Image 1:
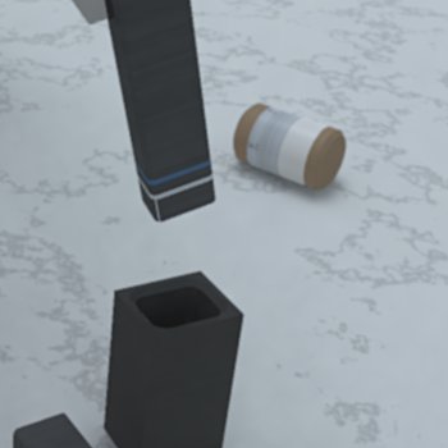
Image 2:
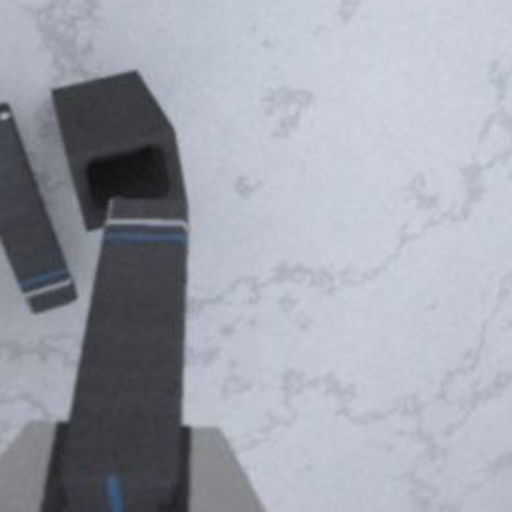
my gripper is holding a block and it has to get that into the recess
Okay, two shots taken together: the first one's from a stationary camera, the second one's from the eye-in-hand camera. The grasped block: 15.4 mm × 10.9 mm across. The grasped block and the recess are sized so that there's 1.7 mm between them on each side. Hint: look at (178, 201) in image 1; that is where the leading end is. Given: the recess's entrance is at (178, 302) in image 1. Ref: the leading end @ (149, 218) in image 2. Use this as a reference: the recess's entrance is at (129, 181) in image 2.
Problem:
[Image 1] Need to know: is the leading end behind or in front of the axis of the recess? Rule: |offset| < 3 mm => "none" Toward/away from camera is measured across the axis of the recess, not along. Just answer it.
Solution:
Behind

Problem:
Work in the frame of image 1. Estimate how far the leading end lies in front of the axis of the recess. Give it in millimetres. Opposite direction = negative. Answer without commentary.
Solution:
-3.7

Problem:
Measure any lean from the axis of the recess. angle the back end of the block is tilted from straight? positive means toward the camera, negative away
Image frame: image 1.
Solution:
+13°

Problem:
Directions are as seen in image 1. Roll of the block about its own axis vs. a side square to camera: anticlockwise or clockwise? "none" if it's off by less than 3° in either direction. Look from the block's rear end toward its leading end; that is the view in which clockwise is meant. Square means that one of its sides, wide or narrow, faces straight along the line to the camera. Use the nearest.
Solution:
Anticlockwise

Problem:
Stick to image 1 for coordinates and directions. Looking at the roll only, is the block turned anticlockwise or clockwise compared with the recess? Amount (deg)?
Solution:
Clockwise, 7°

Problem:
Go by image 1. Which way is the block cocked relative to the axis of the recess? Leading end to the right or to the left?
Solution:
Right

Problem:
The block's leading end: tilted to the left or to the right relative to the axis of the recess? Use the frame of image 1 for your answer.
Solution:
Right
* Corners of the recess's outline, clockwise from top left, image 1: (130, 294), (196, 279), (226, 309), (158, 326)
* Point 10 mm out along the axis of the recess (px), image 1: (182, 267)
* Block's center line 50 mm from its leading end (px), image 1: (149, 15)
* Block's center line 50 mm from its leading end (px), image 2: (127, 420)
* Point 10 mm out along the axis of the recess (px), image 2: (138, 201)
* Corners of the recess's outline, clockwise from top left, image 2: (83, 164), (164, 144), (174, 198), (96, 218)
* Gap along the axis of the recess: 25.8 mm
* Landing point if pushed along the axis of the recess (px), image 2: (125, 164)
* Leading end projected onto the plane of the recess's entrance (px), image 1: (168, 292)

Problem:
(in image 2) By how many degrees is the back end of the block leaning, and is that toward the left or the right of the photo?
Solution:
17°, toward the left.

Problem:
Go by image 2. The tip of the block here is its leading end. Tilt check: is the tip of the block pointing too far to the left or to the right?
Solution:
right
